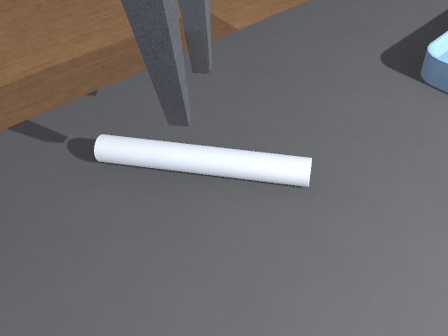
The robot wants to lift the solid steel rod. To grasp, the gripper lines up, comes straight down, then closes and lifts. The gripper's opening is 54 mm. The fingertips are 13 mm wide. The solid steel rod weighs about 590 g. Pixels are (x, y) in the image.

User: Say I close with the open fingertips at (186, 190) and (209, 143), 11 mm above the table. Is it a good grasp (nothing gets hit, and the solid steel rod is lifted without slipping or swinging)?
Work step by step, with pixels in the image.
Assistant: Way in: clear.
The fingers overlap it by 12 mm from their tips.
Width at the pads: 23 mm
Once gripped, the pads press on it head-on.
Weight: about 590 g
Center of mass: (202, 159), 1 mm horizontally from the middle of where it's gripped
The pads can hold that.
Answer: Yes.
